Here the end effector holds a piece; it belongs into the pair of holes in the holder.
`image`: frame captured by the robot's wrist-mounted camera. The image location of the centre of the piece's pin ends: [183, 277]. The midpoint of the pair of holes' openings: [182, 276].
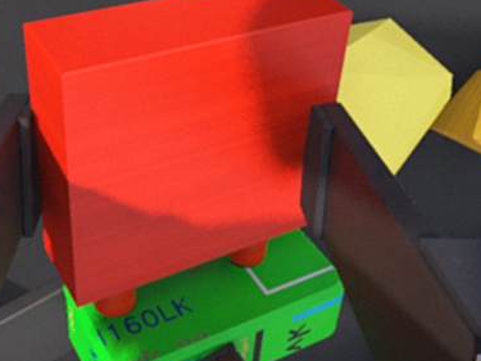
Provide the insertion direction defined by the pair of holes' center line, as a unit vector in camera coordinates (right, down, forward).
[-0.07, 0.81, 0.59]

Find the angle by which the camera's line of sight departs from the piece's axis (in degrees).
44

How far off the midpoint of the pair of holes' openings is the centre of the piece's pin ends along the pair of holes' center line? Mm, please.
2 mm

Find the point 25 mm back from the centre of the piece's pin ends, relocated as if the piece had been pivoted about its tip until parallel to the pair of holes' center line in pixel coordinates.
[187, 190]

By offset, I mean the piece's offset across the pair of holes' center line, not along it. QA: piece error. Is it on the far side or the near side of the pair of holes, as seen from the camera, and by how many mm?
Near side, 3 mm

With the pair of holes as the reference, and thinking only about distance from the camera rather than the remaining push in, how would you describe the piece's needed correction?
Further from the camera

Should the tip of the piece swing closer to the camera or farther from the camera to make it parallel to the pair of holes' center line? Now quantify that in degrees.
0 degrees

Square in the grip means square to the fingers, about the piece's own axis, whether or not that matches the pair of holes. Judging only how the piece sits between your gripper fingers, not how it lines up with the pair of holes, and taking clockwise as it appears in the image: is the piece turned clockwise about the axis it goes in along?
No
